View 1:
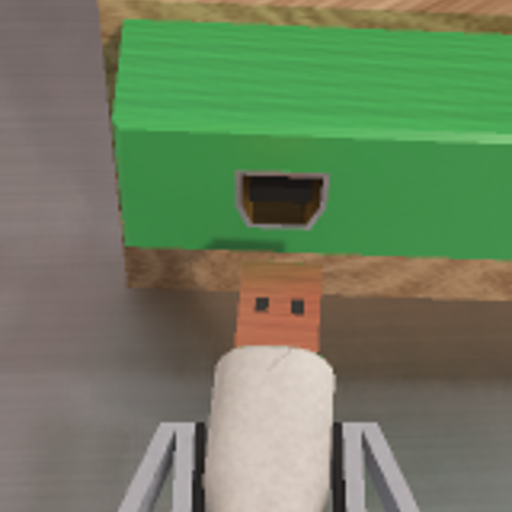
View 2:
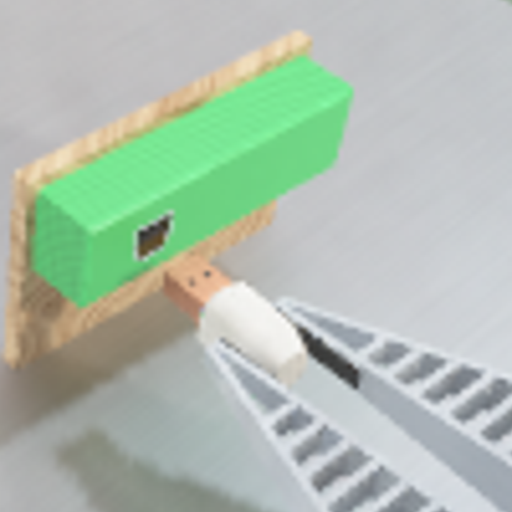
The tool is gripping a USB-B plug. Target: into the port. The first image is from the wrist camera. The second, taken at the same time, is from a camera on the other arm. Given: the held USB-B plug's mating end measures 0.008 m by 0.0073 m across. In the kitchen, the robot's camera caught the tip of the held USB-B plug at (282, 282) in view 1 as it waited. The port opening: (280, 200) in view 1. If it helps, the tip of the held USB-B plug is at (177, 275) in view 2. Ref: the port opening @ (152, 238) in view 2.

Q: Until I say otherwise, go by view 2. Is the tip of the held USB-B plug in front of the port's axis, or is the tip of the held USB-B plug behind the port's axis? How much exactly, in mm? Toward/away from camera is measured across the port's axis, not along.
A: 3.7 mm behind
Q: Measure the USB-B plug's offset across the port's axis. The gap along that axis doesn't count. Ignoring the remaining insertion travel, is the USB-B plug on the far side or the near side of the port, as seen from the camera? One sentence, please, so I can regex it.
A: It is on the far side.
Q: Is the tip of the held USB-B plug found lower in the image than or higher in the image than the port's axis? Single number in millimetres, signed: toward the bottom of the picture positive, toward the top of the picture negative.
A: 2.6
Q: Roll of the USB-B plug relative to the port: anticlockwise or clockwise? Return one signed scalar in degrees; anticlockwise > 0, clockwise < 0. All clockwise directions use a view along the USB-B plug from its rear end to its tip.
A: 2
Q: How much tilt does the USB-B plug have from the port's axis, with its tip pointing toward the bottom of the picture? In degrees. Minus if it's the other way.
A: -2
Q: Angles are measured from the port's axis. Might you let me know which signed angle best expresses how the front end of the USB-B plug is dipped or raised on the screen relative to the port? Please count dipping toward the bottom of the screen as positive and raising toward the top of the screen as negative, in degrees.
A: -2°
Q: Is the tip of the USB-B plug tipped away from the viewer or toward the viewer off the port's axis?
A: Away
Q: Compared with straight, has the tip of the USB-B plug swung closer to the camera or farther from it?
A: farther
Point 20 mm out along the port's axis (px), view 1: (279, 362)
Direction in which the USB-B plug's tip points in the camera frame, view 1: [0.07, -0.84, 0.53]
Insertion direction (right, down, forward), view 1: [0.01, -0.85, 0.53]
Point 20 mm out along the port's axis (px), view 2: (228, 296)
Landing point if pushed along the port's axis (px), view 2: (152, 254)
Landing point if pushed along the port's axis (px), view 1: (283, 228)
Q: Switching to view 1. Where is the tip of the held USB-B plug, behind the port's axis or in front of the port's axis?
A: Behind
